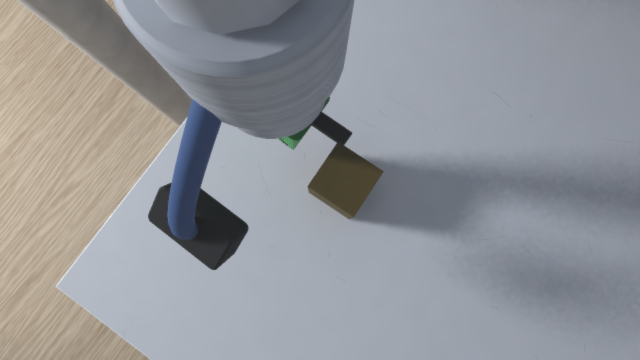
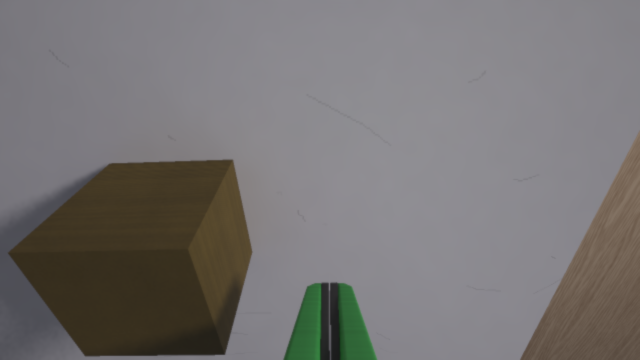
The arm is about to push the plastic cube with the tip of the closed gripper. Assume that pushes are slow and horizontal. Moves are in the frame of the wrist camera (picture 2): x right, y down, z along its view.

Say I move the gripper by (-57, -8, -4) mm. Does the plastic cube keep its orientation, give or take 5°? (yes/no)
no

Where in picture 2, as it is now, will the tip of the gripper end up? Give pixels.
(135, 266)

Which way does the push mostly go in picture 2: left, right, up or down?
left

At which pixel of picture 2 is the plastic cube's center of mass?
(163, 252)
